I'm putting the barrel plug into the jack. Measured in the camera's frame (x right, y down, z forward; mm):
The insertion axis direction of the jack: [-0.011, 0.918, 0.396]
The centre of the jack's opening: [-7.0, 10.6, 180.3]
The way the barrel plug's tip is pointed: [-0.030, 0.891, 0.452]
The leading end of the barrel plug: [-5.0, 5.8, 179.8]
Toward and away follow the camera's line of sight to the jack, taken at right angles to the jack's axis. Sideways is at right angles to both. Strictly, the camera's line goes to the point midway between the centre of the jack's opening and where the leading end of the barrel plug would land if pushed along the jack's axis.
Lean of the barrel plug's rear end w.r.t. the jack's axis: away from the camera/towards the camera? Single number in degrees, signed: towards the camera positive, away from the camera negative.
4

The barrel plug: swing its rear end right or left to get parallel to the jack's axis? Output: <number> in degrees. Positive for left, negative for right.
1

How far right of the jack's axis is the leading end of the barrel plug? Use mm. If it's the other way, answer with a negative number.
2.0

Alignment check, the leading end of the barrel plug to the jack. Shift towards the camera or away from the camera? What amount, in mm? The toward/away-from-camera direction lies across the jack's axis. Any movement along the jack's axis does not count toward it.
Towards, 1.3 mm
